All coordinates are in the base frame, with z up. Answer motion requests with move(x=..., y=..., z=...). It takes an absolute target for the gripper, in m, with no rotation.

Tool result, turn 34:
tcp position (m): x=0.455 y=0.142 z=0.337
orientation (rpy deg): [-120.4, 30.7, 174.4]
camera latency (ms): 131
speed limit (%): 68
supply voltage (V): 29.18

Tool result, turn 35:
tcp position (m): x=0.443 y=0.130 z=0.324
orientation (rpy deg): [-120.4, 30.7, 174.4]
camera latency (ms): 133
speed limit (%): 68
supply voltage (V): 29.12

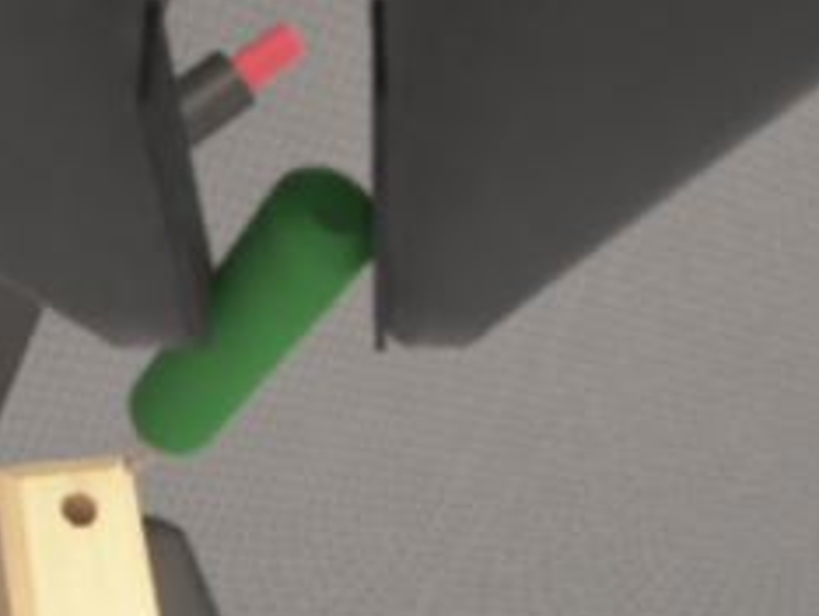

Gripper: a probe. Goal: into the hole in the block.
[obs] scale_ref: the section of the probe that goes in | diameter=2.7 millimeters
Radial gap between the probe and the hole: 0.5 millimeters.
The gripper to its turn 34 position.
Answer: move(x=0.455, y=0.142, z=0.337)
